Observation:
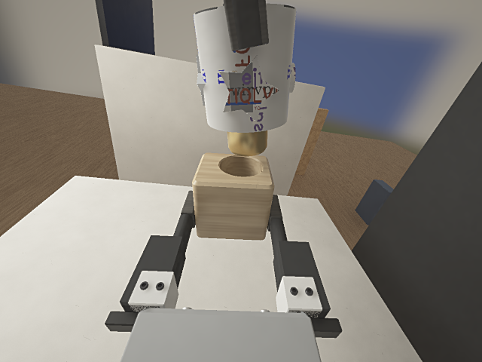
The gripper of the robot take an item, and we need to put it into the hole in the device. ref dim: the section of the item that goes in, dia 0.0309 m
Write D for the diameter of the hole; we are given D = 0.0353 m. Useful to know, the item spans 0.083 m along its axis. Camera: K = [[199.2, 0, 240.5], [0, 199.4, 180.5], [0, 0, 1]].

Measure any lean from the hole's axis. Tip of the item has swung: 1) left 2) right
2
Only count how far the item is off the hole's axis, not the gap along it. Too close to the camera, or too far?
Too far.
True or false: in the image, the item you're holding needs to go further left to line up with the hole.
True
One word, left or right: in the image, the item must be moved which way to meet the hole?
left
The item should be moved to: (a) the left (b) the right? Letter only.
a
